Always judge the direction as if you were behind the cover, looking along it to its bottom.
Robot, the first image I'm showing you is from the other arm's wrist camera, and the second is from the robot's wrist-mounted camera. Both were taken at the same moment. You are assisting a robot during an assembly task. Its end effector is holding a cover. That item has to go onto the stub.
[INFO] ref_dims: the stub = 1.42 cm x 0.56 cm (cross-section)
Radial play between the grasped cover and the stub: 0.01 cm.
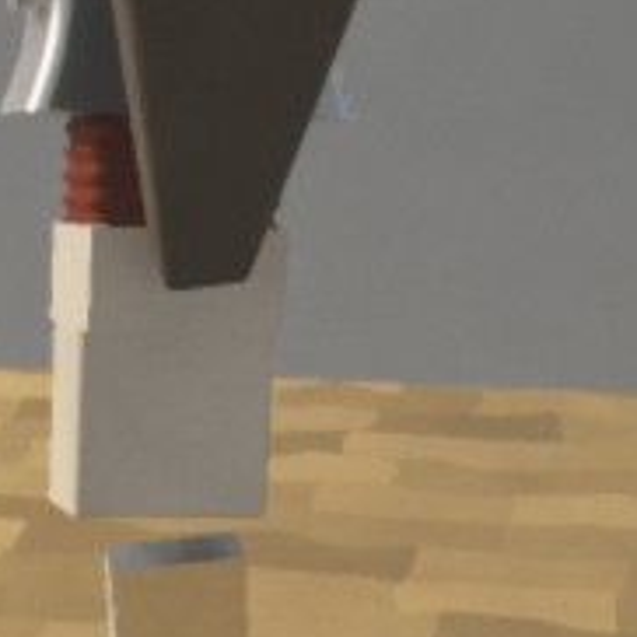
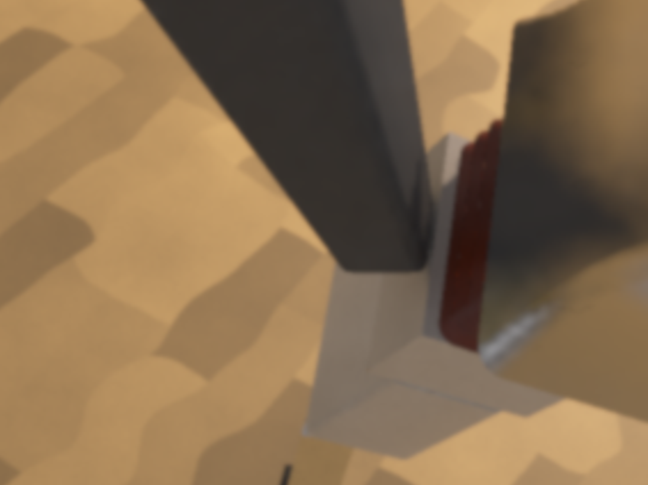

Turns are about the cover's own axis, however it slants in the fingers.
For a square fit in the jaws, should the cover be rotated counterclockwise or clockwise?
counterclockwise
